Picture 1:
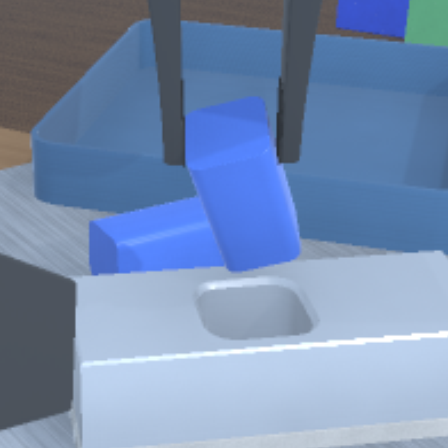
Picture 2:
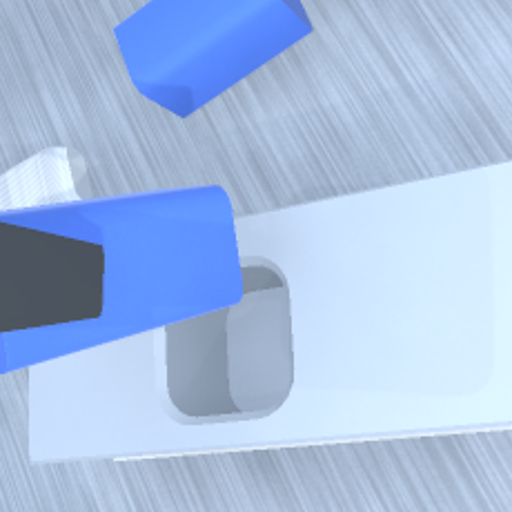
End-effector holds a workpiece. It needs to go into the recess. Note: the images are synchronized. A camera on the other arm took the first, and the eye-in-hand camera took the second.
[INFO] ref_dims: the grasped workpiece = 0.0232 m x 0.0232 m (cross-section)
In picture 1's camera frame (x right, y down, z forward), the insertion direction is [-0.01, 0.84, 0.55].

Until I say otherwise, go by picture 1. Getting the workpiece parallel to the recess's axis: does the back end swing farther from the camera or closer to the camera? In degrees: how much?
farther, 23°
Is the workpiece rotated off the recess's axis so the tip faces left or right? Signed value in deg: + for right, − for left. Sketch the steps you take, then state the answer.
Tip at [260, 237]
30 mm back along its center line: [237, 169]
If it were straight, that would be at [267, 144]
The difference has a component of 27.0 px left
At about 3.52 px/mm, that's 27.0 / 3.52 = 7.7 mm
Its back end leans asin(7.7 / 30) = 15° that way, so its tip points right
Answer: 15
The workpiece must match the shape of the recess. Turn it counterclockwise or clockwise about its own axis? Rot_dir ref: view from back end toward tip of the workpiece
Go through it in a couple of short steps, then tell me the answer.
Across its tip, its midline runs from [223, 246] to [298, 229]
Matched to the recess, that would run from [224, 251] to [297, 224]
So it's rolled about 11° clockwise
Answer: counterclockwise
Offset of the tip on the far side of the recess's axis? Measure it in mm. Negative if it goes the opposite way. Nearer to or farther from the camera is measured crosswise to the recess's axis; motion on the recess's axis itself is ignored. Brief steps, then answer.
Picture 1: tip at [260, 237], recess at [254, 306]
Picture 2: tip at [199, 245], recess at [220, 340]
Let g be the gap along the axis, d the offset away from picture 1's camera, and s the offset to the right in picture 1
s ≈ 0.4 mm
In picture 1 it looks 20.9 mm out along the axis: 0.86 g + 0.51 d = 20.9
In picture 2 it looks -17.9 mm across the axis (down is positive): -1.0 d + 0.04 s = -17.9
Solving: g = 13.7 mm, d = 17.9 mm
Answer: 17.9
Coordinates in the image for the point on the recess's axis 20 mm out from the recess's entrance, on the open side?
[258, 246]
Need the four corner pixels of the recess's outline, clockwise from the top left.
[193, 285], [291, 277], [319, 330], [214, 338]
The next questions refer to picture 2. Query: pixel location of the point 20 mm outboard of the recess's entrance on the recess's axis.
[159, 332]
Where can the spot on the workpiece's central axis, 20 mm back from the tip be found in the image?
[108, 265]
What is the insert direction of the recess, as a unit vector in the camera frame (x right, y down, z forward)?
[0.37, 0.13, 0.92]
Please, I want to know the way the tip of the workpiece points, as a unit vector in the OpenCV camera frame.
[0.63, -0.22, 0.74]
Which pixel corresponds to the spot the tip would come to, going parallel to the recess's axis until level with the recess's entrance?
[237, 258]
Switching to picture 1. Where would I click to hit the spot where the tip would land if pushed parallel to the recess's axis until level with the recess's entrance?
[257, 277]
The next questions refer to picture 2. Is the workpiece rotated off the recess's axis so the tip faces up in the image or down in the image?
up
